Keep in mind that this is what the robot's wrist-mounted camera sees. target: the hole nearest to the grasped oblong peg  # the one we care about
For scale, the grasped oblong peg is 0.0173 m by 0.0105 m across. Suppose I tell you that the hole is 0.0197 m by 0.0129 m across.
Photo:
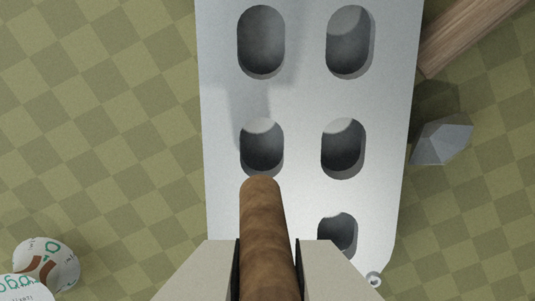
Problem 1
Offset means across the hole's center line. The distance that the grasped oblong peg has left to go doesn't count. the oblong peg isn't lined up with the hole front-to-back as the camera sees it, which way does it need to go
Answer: forward, toward the camera
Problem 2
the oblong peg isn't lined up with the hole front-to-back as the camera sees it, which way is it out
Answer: back, away from the camera
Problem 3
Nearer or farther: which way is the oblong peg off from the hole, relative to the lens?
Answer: Farther
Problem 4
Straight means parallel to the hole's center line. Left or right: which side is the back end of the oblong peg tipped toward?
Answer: Right
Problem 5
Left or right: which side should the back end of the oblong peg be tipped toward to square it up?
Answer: Left
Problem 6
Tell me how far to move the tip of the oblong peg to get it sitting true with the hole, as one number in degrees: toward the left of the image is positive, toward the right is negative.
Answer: -3°
